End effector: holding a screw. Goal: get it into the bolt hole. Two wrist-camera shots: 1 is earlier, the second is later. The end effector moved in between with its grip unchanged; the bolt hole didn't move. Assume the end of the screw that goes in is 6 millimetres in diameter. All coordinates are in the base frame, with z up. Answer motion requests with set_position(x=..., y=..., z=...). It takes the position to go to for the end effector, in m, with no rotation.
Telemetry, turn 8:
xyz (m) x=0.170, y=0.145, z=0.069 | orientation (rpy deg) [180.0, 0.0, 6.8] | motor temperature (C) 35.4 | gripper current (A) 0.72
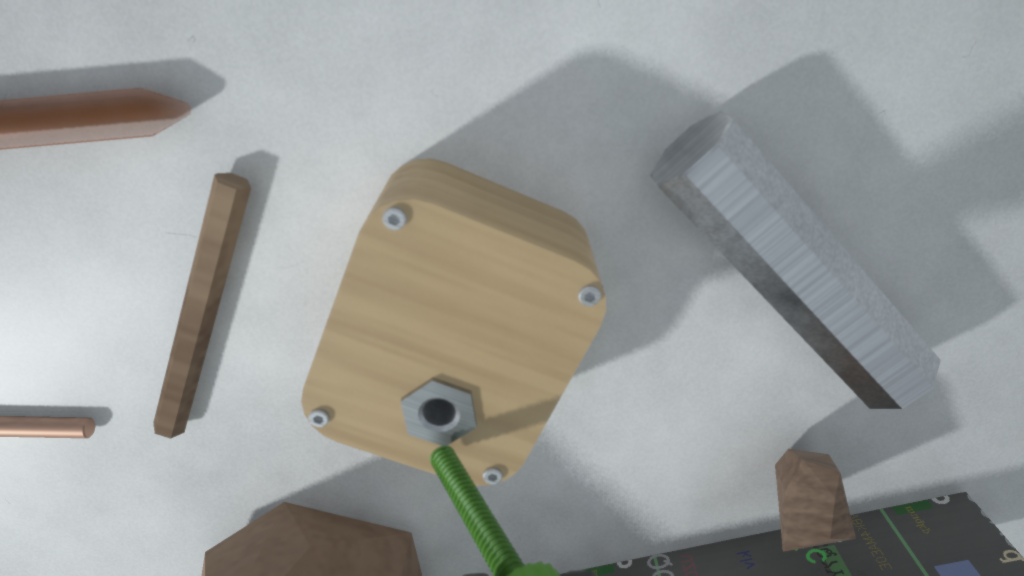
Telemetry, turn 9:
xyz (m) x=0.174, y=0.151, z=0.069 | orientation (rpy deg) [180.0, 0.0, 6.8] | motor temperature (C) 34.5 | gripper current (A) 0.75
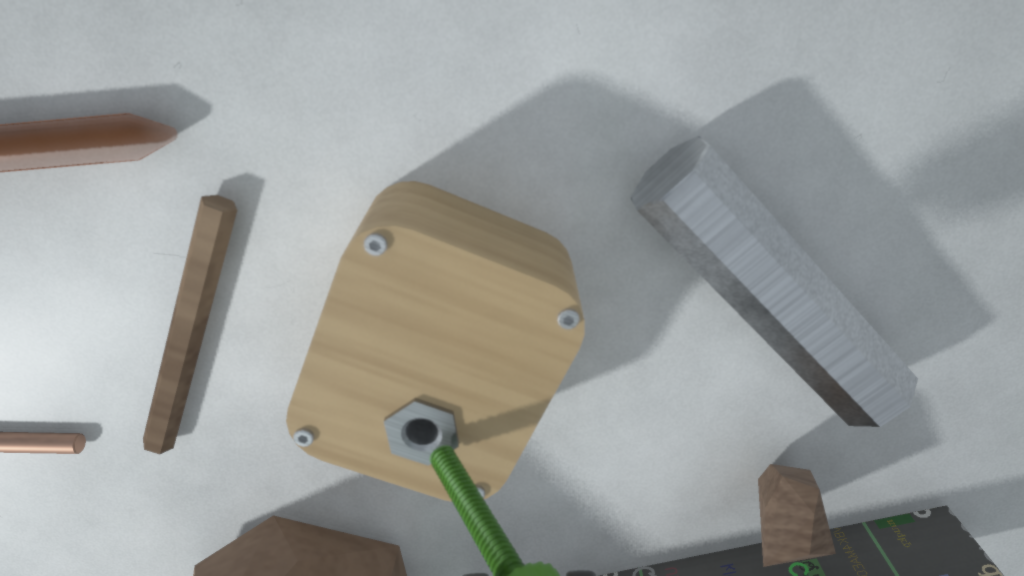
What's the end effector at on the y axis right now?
0.151 m
